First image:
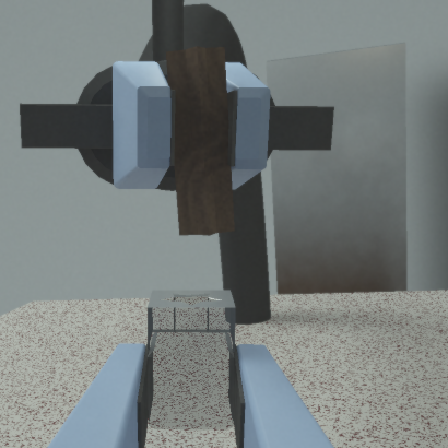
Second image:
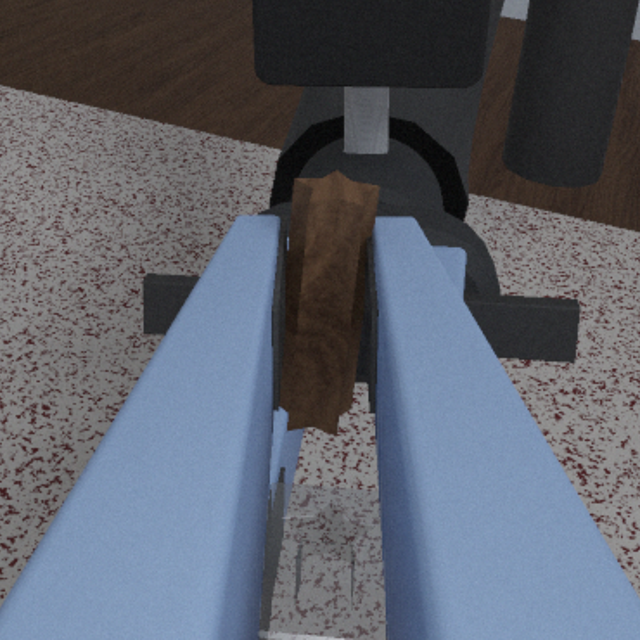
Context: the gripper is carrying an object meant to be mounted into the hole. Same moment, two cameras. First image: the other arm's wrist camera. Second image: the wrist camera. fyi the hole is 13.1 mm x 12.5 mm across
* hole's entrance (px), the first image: (191, 298)
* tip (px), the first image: (206, 232)
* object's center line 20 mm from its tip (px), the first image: (199, 132)
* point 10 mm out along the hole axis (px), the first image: (191, 253)
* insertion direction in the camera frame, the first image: [0.01, 0.97, 0.23]
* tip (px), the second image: (312, 412)
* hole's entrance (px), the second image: (327, 532)
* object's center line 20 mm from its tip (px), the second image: (325, 290)
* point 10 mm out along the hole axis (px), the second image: (329, 475)
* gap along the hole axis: 15.4 mm
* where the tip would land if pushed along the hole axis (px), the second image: (310, 498)
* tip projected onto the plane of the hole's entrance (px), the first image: (205, 304)
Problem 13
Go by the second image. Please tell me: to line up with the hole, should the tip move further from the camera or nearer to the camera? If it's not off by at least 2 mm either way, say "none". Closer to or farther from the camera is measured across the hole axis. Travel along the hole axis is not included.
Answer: nearer
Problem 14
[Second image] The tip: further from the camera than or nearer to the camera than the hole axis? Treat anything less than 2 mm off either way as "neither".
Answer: further
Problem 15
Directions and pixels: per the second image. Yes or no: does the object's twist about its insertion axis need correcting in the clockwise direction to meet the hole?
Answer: Yes
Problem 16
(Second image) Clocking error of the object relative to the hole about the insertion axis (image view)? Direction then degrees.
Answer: CCW 4 deg
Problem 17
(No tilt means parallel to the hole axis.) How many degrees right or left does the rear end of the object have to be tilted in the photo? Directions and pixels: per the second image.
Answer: 4° left.
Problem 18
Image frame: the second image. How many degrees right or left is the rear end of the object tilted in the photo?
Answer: 4° right.
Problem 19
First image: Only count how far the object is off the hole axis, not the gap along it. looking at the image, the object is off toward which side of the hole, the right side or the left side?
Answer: the right side
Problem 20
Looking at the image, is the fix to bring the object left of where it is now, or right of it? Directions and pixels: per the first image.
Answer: The fix is to bring it left.
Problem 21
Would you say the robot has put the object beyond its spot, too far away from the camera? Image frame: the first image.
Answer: No
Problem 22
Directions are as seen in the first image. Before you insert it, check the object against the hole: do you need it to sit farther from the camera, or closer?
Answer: Farther
